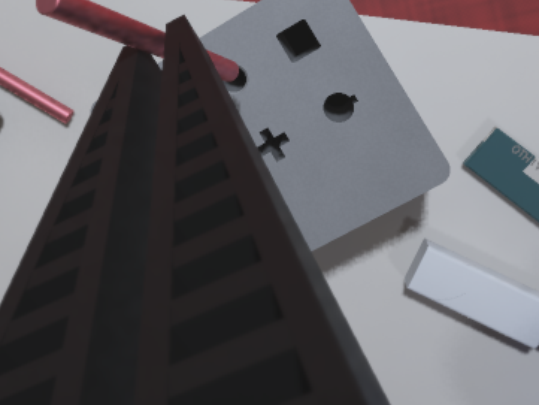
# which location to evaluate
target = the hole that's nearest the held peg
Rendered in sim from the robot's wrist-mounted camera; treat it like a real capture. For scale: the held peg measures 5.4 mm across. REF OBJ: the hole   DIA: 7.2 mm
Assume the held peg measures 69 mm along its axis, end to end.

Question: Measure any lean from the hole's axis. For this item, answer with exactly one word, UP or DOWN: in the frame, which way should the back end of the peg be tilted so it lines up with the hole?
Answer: DOWN

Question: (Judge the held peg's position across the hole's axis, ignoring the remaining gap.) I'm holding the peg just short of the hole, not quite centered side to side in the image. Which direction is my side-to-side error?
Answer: Rightward.

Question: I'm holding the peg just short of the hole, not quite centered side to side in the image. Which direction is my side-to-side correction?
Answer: Leftward.

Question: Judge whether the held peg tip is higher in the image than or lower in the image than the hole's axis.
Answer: higher

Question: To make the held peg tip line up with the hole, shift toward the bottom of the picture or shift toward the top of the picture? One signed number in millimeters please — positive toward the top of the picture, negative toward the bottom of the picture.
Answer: -4.1

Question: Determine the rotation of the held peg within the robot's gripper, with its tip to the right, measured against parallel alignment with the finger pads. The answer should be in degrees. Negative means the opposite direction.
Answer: 11

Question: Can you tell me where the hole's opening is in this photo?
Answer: (233, 79)

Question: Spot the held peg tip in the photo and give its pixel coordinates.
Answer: (229, 71)

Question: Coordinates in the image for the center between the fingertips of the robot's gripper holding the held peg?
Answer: (165, 50)

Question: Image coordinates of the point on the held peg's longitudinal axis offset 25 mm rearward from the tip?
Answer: (178, 51)

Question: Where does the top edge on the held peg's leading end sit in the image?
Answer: (231, 60)

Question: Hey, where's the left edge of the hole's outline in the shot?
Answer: (220, 79)

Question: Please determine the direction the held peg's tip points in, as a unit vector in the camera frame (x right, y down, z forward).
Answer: [0.53, 0.19, 0.83]

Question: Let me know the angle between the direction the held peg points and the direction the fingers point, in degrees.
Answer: 48°

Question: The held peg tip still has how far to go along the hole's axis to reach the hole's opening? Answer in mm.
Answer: Can't tell exactly when looking along the axis: roughly 4 to 26 mm. A look from the side would help.

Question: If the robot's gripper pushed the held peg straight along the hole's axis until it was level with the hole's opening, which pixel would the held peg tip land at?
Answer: (238, 64)

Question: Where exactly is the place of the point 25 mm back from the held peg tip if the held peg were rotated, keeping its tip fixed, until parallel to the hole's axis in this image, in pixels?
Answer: (215, 81)

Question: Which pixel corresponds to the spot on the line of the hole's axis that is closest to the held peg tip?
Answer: (223, 87)
